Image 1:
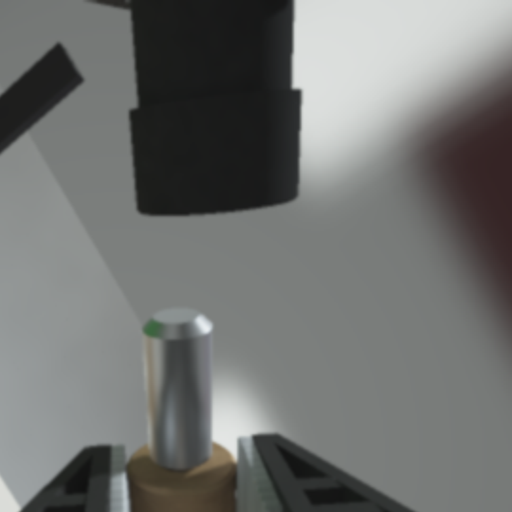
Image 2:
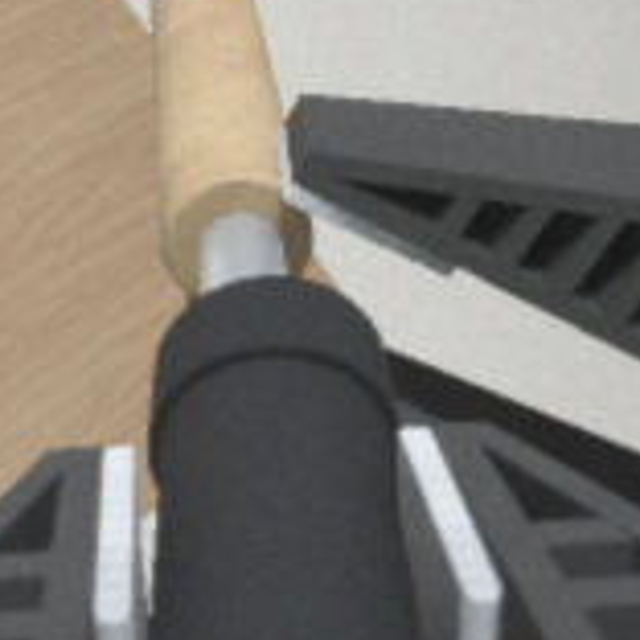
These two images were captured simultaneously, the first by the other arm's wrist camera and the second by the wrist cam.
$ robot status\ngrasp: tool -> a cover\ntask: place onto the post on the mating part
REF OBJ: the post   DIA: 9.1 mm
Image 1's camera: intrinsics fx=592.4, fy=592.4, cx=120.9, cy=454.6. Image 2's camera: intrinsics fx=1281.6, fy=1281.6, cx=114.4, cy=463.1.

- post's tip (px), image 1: x=176, y=315
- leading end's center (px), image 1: x=216, y=204
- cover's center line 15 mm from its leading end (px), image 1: x=212, y=55
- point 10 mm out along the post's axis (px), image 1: x=173, y=233
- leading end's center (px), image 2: x=269, y=376
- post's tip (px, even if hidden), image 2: x=254, y=357
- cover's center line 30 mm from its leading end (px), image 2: x=282, y=633
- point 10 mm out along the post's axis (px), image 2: x=264, y=420
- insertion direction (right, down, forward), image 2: [0.01, -0.60, 0.80]
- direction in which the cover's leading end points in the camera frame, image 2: [0.07, -0.60, 0.80]
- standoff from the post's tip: 12.4 mm
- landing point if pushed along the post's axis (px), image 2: x=257, y=300
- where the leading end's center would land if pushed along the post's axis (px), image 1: x=215, y=305
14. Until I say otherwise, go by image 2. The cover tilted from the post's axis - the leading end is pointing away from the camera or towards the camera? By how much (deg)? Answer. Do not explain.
away, 1 degree
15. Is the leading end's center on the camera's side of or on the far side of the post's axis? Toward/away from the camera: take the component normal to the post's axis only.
camera's side
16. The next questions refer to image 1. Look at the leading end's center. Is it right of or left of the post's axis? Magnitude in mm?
right, 5.1 mm
